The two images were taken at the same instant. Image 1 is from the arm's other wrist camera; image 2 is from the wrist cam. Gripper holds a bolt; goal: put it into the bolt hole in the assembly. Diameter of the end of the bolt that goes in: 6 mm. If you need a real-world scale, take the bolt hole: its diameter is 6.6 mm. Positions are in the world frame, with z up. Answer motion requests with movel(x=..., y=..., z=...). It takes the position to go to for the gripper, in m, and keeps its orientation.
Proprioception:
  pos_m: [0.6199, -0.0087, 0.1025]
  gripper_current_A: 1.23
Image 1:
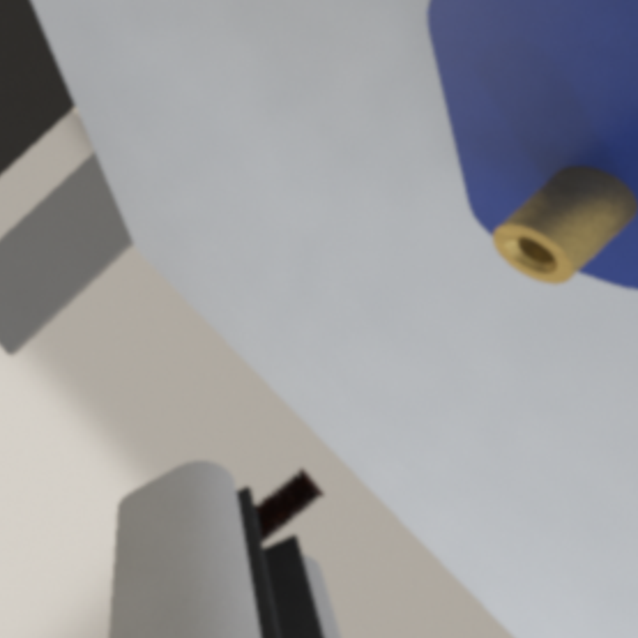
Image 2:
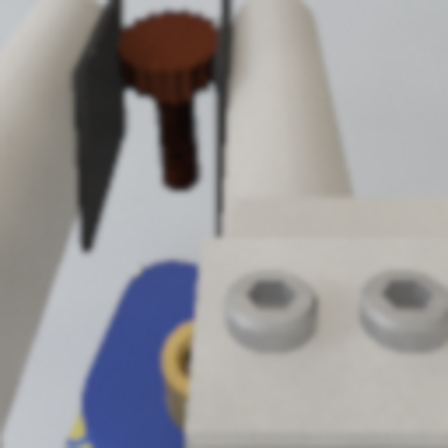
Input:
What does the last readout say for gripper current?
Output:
1.23 A
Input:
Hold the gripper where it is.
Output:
movel(x=0.6199, y=-0.0087, z=0.1025)
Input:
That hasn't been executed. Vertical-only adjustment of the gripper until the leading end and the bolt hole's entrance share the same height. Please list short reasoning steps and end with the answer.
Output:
Now at [0.6199, -0.0087, 0.1025]
Move by [0.0000, 0.0000, -0.0555]
x: 0.6199 + 0.0000 = 0.6199
y: -0.0087 + 0.0000 = -0.0087
z: 0.1025 - 0.0555 = 0.0470
Final answer: movel(x=0.6199, y=-0.0087, z=0.0470)
